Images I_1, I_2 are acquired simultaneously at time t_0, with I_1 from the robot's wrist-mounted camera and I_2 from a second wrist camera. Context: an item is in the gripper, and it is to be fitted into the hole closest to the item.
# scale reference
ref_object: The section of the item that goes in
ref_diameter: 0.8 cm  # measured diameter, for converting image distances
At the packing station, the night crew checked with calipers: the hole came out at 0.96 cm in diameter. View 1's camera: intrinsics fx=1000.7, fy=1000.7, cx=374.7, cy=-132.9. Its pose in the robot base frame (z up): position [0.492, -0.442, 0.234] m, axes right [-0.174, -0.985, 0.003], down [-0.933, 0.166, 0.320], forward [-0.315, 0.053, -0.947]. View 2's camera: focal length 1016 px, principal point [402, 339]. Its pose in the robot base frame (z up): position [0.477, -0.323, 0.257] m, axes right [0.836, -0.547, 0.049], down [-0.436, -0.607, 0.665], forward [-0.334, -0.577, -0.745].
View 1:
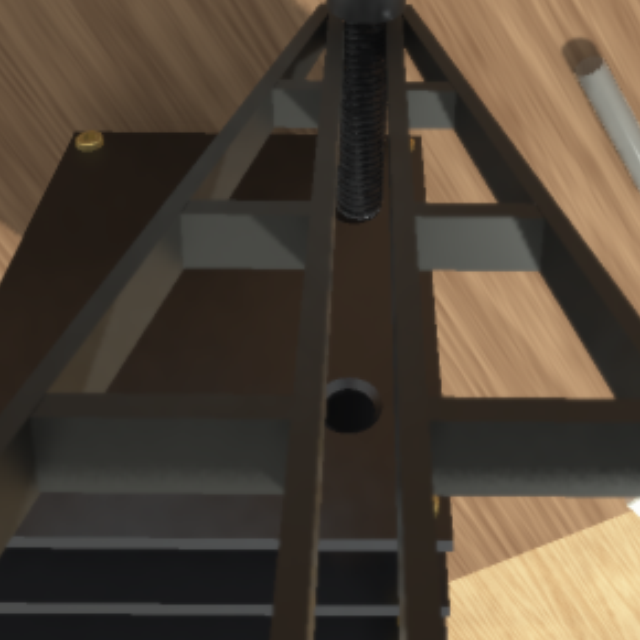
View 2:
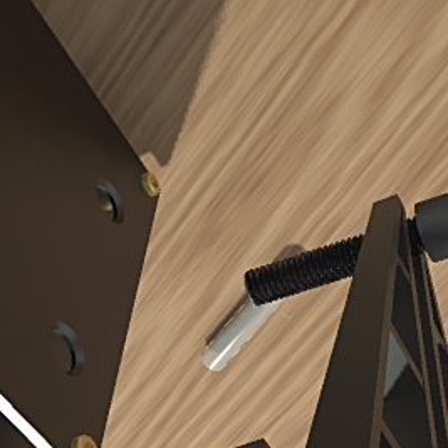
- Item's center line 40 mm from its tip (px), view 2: [434, 230]
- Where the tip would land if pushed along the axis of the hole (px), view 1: [356, 405]
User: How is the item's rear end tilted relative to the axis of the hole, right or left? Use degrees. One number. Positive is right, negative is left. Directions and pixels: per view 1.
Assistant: 1.0
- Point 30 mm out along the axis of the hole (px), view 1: [349, 270]
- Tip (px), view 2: [252, 288]
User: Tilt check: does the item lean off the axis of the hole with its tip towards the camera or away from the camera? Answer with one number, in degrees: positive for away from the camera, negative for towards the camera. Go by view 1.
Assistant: 2.0
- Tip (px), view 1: [359, 204]
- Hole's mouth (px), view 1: [348, 405]
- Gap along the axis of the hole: 43.7 mm
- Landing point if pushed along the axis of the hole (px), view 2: [71, 354]
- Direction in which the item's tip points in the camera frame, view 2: [-0.93, 0.28, 0.23]
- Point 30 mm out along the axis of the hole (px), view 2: [190, 304]
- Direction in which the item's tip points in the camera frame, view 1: [-0.03, 0.94, 0.35]
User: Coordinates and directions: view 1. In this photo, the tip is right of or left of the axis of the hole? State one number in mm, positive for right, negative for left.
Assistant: 1.5
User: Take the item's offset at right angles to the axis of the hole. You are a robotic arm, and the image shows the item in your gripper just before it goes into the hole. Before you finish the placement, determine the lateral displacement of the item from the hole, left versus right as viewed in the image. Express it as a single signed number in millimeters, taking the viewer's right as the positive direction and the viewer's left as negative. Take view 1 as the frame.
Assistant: +1.5 mm
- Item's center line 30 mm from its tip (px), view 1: [364, 49]
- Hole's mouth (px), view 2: [67, 349]
